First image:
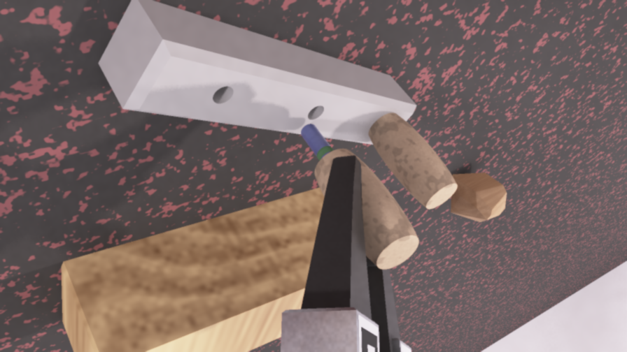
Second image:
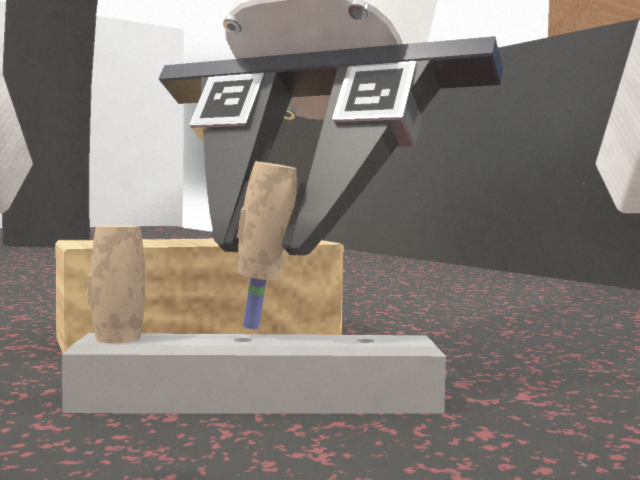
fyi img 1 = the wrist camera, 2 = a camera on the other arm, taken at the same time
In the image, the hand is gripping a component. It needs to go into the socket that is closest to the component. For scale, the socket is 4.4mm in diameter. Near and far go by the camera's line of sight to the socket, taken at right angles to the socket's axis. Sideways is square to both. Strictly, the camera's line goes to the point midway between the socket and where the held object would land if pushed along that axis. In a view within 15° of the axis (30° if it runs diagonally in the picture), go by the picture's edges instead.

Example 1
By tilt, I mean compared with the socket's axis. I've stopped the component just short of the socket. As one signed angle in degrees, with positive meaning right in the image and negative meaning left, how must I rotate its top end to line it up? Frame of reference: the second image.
-8°

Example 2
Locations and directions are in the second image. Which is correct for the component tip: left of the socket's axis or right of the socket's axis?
right

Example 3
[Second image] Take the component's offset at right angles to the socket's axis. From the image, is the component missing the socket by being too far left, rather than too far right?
No

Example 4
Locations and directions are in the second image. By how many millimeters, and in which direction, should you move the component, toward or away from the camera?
3 mm toward the camera

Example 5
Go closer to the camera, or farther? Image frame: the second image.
Closer.

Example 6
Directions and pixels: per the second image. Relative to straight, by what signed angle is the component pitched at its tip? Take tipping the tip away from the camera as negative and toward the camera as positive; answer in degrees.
-5°

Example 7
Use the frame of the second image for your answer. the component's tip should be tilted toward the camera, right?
yes
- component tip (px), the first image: [308, 130]
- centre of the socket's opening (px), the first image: [315, 112]
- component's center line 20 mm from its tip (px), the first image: [351, 189]
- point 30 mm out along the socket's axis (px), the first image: [391, 211]
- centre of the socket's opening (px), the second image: [243, 339]
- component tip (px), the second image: [250, 326]
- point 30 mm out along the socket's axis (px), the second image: [244, 207]
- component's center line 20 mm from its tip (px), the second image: [263, 242]
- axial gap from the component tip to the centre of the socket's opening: 2 mm
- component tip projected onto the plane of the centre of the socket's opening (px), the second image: [250, 336]
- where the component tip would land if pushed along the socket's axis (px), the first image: [302, 123]
